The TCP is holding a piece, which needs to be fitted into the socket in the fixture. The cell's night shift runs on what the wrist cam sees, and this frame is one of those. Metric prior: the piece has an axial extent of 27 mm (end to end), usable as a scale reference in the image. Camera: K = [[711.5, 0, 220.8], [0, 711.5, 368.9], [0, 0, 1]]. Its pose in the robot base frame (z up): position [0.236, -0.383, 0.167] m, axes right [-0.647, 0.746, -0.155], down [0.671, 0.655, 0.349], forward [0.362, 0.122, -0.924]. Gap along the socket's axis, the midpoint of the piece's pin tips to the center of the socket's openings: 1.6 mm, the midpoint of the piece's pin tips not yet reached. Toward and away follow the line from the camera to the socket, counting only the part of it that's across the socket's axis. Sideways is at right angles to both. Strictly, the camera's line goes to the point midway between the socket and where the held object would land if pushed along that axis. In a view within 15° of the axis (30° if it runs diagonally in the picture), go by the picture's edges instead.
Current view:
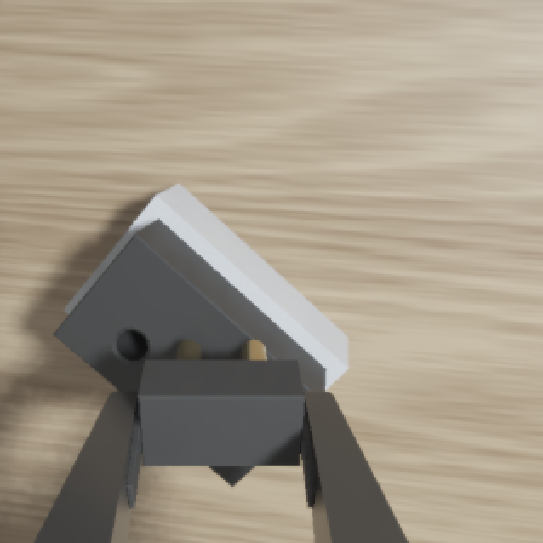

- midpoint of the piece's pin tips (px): (221, 351)
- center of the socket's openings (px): (154, 367)
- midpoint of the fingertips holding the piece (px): (221, 399)
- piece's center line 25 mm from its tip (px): (221, 424)
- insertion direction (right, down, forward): [0.16, -0.35, 0.92]
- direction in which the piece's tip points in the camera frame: [0.00, -0.48, 0.88]
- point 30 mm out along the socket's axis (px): (108, 433)
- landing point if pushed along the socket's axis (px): (222, 348)
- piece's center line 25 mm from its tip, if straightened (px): (196, 403)

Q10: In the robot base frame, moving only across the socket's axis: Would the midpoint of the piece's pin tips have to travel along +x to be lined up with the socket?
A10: yes

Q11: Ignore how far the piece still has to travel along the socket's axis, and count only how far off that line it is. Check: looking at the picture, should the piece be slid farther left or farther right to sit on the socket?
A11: Farther left

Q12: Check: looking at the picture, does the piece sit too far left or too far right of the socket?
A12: Too far right

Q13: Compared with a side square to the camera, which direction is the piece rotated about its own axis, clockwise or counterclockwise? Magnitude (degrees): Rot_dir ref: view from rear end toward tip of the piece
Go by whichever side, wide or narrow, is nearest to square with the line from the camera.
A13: 0.0 degrees

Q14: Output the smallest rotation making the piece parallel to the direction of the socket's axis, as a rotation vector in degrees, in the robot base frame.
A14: [12, 0, 0]

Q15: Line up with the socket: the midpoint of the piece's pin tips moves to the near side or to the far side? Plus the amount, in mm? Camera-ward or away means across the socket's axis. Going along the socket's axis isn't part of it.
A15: far side, 10.5 mm

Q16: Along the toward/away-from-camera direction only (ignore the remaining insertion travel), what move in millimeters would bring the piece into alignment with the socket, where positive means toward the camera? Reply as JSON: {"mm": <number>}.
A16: {"mm": -10.5}

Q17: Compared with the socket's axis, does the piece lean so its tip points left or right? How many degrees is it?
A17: left, 11.7 degrees

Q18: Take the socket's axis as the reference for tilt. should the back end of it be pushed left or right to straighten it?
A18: left

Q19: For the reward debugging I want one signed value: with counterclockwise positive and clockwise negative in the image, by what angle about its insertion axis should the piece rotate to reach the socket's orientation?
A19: -40.3°

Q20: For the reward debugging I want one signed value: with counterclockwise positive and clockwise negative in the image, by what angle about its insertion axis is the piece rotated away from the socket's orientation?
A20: 40.3°

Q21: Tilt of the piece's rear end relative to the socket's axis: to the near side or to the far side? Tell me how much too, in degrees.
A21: far side, 2.8 degrees

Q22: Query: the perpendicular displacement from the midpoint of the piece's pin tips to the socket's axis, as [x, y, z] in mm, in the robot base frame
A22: [12.2, -7.1, 0.0]
